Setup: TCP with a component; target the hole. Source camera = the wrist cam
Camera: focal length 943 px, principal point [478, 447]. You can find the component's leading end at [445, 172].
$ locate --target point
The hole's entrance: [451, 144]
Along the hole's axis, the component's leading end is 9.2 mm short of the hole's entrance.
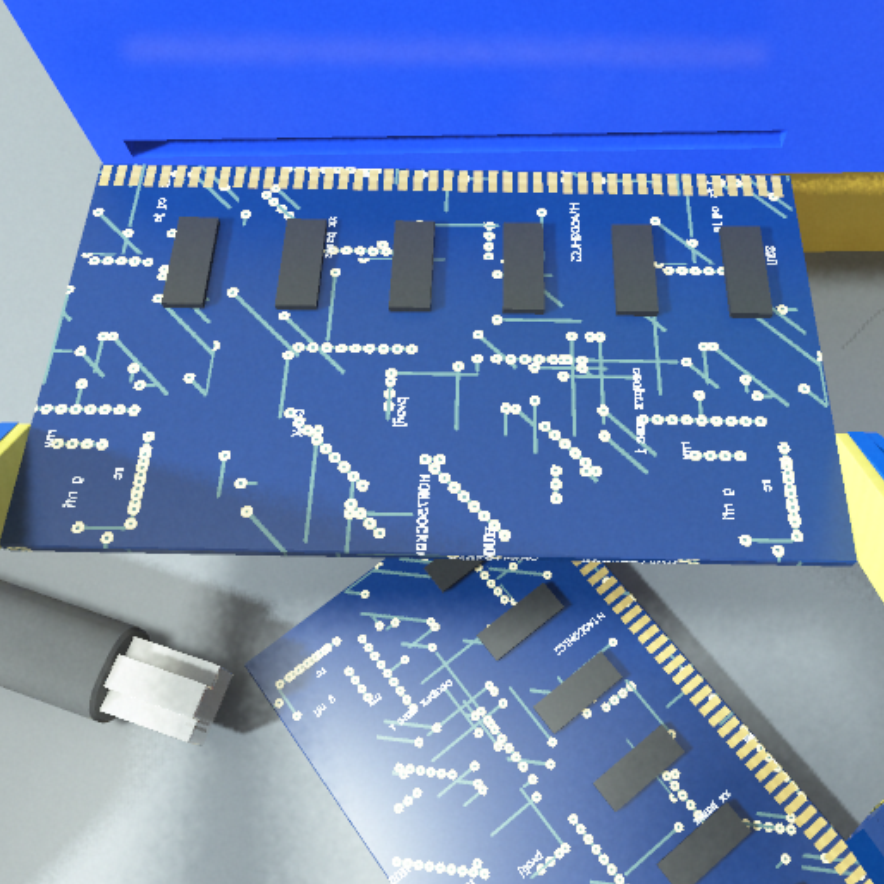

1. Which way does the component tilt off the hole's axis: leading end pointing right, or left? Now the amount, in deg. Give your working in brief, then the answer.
Leading end at [445, 172]
50 mm back along its center line: [429, 511]
If it were straight, that would be at [432, 524]
The difference has a component of 3.8 px left
At about 8.82 px/mm, that's 3.8 / 8.82 = 0.4 mm
Its back end leans asin(0.4 / 50) = 0° that way
Answer: 0 degrees
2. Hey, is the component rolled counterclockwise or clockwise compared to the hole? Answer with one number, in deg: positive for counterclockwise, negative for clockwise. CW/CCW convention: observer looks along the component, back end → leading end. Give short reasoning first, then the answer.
Across its leading end, its midline runs from [120, 167] to [770, 178]
Matched to the hole, that would run from [125, 176] to [774, 168]
So it's rolled about 2° clockwise
Answer: -2
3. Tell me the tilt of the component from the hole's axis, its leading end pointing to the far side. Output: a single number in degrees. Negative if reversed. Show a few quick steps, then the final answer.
If it were straight, the component would be seen about 51° from end-on
It's seen about 47° from end-on
Its back end leans 51 - 47 = 4° to the near side, so its leading end points to the far side
Answer: 4
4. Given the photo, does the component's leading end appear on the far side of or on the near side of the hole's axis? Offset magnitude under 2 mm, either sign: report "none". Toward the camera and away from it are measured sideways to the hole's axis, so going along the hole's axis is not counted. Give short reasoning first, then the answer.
Leading end at [445, 172], hole at [451, 144]
Gap along the axis ≈ 9.2 mm
Pushed straight in, it lands at [446, 119]
Its miss has a component of 24.8 px to the near side
Scale that way ≈ 4.87 px/mm
Offset = 24.8 / 4.87 = 5.1 mm
Answer: near side
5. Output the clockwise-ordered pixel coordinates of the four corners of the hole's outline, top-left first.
[125, 140], [785, 130], [778, 147], [135, 157]
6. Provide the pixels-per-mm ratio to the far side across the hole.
4.7
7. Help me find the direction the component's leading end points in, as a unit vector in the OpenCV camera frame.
[0.02, -0.89, 0.46]
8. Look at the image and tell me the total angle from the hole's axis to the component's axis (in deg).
5 degrees
